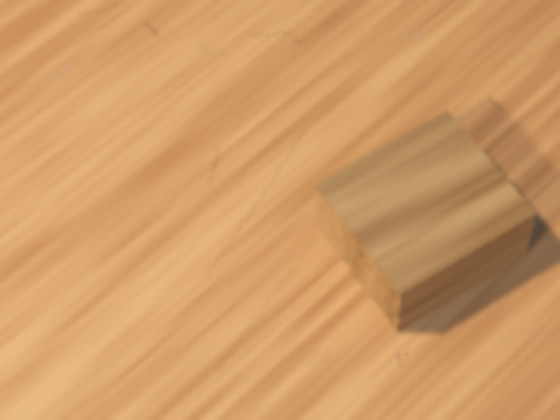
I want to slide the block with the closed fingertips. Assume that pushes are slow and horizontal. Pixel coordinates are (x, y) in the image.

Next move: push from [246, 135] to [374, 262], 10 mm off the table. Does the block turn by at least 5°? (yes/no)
yes
